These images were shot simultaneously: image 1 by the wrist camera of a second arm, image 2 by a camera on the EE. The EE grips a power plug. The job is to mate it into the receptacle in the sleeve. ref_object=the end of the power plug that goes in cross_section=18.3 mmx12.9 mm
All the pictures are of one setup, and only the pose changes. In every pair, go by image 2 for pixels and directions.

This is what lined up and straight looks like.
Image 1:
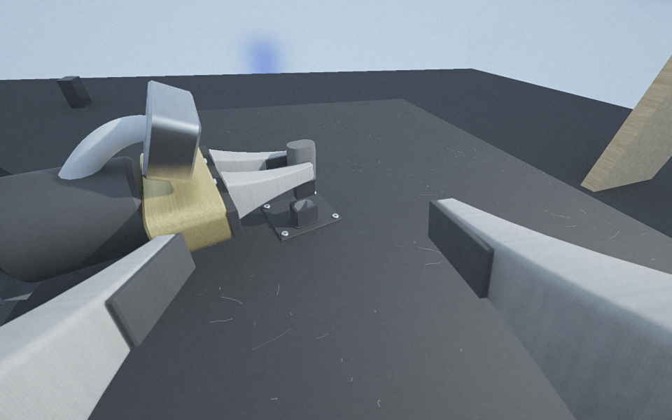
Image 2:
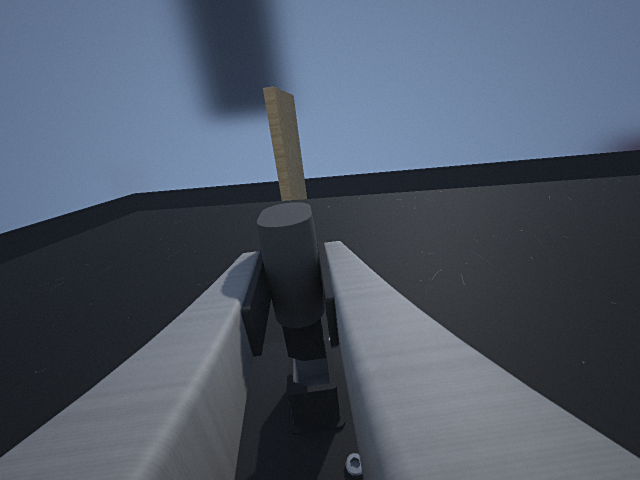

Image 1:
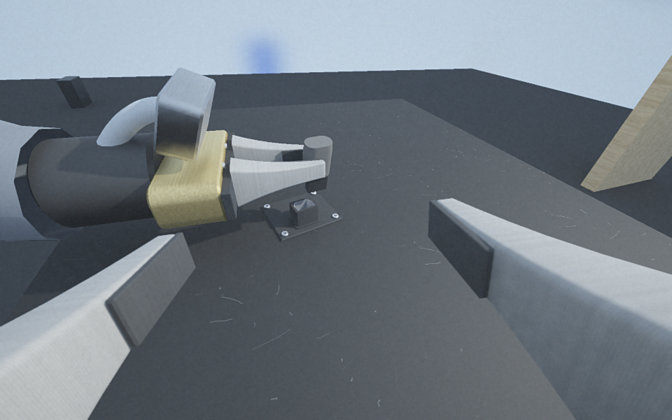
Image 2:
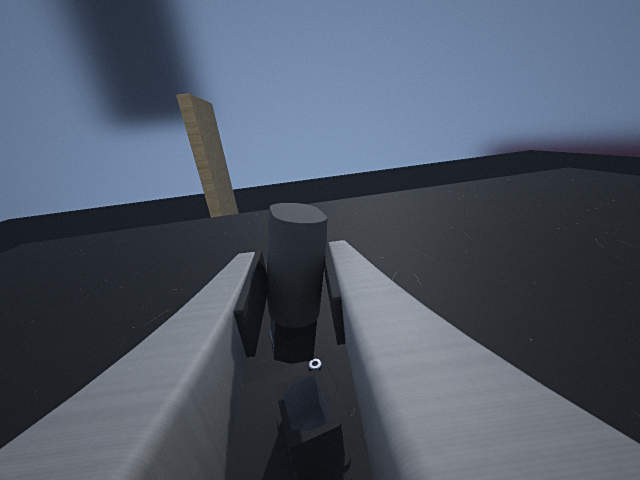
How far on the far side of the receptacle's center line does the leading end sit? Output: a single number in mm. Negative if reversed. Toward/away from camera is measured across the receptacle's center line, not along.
11.9
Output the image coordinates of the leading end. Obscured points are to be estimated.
(289, 344)
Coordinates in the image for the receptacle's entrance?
(305, 403)
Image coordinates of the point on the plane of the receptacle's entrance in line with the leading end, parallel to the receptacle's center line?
(296, 375)
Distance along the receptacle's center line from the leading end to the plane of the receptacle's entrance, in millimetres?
16.0 mm

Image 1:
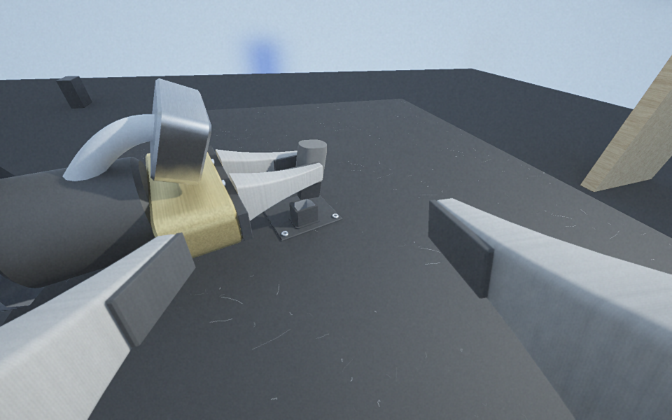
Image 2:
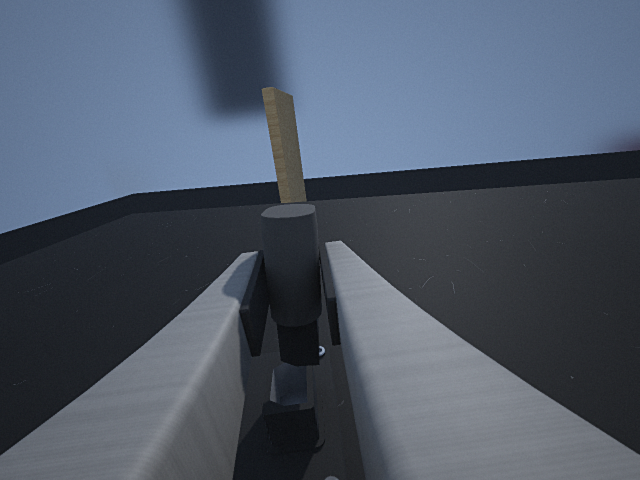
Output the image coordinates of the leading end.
(301, 347)
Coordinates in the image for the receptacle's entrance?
(289, 381)
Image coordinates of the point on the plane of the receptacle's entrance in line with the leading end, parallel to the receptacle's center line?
(306, 376)
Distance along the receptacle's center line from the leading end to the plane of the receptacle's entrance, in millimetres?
14.7 mm
